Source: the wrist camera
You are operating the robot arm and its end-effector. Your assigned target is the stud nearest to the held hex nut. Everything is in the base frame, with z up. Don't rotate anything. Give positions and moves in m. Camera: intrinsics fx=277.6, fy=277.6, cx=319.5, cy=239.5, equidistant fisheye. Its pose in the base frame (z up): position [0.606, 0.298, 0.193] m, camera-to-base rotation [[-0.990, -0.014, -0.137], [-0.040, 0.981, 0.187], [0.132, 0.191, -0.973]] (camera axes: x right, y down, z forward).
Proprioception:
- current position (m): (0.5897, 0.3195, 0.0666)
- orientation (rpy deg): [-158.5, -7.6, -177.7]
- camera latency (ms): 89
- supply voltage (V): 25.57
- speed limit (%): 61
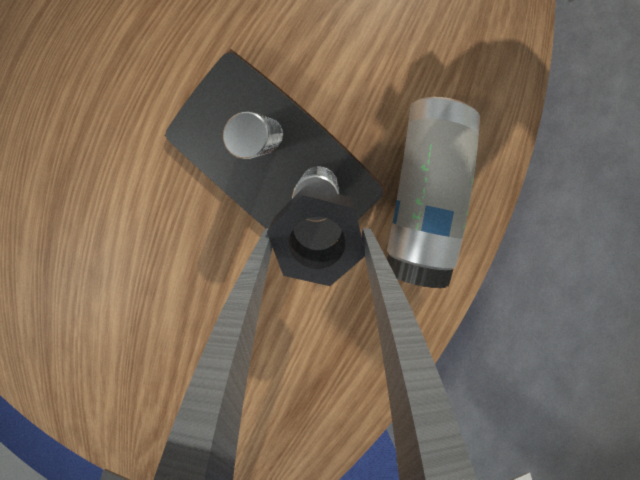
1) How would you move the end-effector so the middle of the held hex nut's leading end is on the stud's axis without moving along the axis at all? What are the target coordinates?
(0.5915, 0.3055, 0.0689)
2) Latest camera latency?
89 ms
